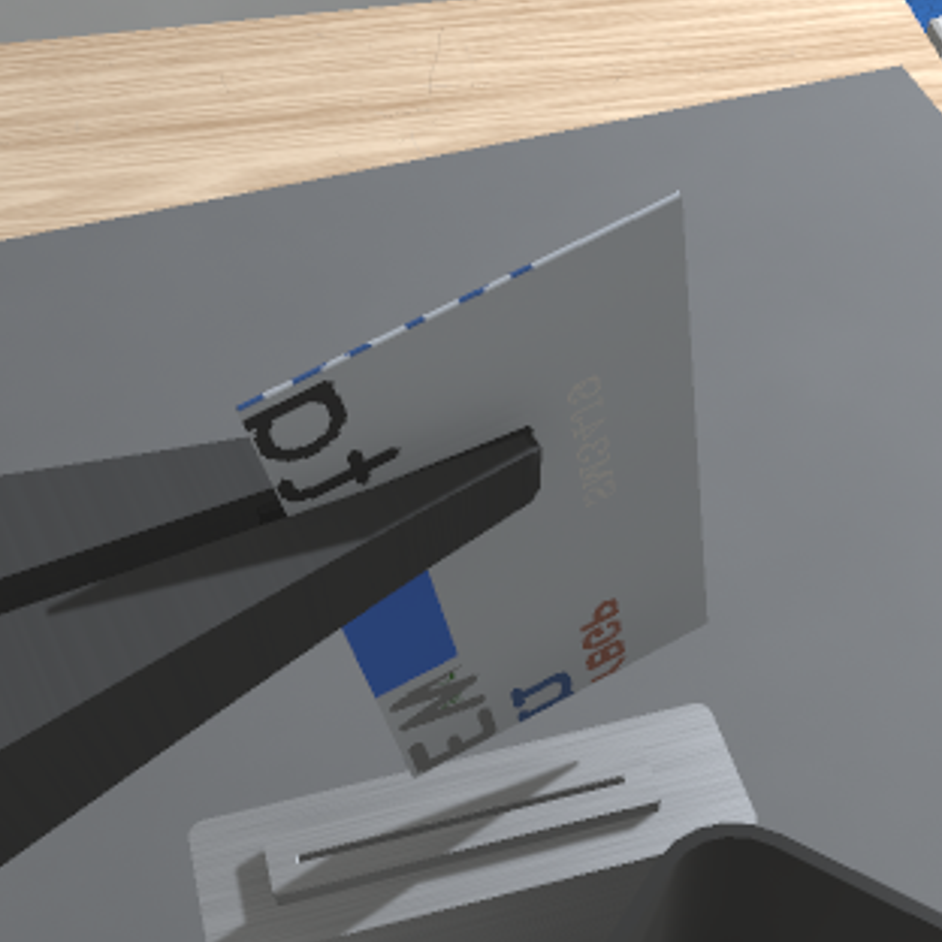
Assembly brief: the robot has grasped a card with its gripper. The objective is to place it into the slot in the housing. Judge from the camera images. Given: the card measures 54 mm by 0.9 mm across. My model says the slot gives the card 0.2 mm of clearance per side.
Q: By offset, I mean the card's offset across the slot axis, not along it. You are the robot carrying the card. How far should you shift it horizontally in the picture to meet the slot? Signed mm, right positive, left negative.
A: -16 mm

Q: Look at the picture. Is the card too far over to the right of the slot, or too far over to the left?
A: right

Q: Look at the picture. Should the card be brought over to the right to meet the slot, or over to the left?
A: left

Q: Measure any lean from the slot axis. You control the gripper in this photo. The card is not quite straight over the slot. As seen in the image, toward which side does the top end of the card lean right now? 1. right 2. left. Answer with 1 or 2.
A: 2

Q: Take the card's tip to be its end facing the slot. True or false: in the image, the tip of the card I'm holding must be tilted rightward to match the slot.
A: False

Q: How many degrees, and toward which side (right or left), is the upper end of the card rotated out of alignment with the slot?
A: 8° to the left

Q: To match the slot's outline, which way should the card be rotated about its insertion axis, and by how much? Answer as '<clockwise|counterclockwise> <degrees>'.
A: clockwise 11

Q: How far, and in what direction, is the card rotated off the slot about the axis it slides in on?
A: 11 degrees counterclockwise

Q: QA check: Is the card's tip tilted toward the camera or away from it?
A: The tip is tilted 5° away from the camera.

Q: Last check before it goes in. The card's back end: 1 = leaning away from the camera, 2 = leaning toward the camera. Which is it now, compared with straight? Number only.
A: 2

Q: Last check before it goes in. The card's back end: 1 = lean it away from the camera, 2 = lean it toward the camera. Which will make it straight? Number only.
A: 1

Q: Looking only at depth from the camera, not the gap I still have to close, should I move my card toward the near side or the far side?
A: Toward the near side.
